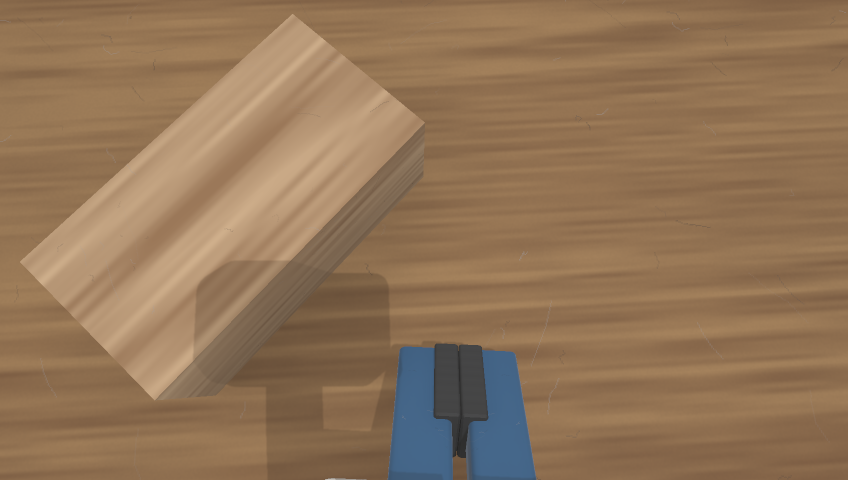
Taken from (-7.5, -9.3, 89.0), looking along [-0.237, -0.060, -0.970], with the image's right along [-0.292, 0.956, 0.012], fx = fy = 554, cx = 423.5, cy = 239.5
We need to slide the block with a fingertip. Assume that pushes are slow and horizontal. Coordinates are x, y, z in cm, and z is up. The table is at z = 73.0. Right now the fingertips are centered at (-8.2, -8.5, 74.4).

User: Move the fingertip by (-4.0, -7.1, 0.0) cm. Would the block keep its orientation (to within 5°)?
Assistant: No

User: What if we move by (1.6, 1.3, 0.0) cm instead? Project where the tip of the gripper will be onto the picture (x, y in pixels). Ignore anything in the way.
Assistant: (489, 443)

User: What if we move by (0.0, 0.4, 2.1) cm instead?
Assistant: (478, 367)

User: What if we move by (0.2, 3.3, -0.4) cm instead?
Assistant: (573, 409)

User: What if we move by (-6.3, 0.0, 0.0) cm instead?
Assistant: (517, 149)

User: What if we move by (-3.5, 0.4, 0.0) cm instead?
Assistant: (504, 242)
